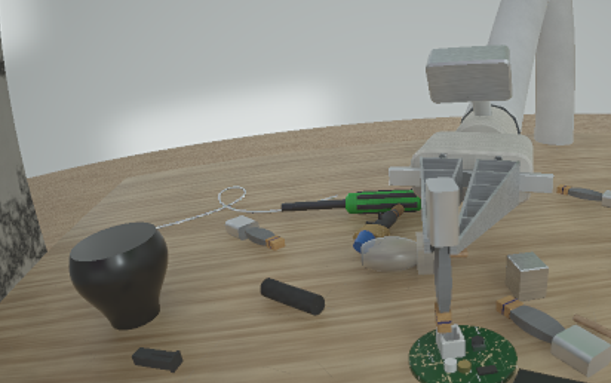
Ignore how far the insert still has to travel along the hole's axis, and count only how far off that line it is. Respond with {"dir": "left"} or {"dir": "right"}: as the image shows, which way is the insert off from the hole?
{"dir": "left"}

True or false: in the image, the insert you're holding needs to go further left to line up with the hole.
False
